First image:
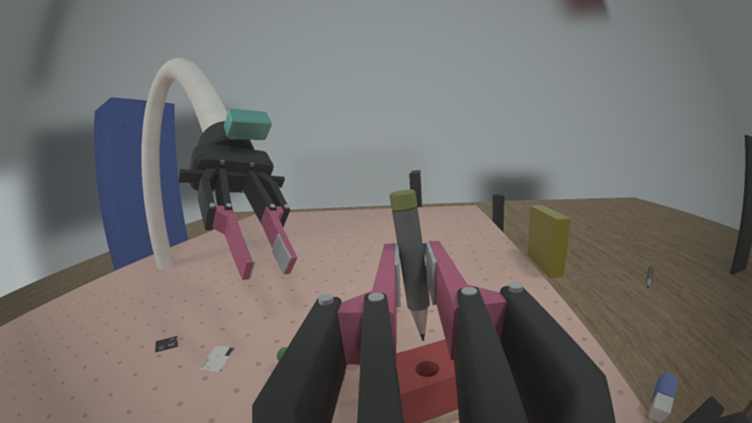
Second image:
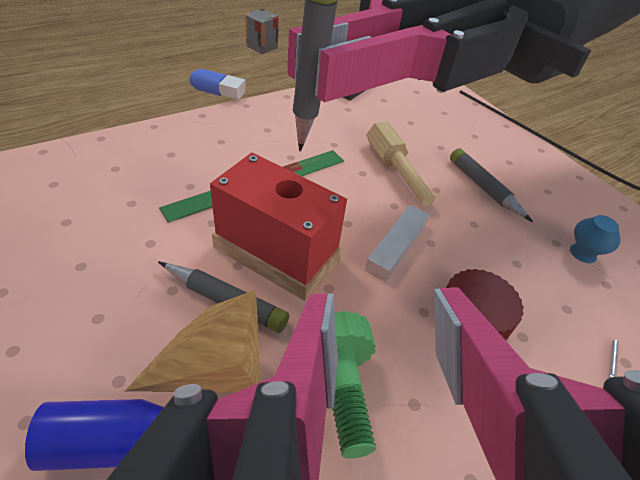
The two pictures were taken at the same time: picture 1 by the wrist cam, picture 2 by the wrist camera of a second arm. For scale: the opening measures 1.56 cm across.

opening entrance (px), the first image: (427, 368)
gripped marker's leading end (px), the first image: (423, 340)
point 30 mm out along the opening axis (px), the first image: (428, 332)
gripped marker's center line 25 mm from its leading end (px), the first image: (418, 304)
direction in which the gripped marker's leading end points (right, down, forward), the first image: [0.17, 0.97, 0.17]
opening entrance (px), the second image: (289, 189)
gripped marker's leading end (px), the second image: (300, 150)
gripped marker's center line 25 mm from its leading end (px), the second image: (305, 110)
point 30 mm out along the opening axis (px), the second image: (291, 144)
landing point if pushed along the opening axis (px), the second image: (297, 190)
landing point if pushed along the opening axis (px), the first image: (422, 372)

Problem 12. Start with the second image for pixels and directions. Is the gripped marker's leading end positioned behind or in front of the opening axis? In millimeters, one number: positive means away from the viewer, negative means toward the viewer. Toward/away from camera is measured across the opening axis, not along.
-0.6

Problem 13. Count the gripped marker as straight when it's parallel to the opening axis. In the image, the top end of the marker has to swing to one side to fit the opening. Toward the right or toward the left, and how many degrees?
Toward the left, 3°

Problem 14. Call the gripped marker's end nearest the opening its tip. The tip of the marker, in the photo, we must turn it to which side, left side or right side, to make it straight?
right

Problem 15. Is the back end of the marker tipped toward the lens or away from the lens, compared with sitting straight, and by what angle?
Toward the lens, 5°

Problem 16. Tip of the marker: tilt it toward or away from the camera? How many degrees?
Toward, 5°

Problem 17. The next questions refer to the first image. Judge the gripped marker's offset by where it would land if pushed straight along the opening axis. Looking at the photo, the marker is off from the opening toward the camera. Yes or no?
Yes

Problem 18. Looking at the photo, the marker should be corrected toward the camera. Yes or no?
No
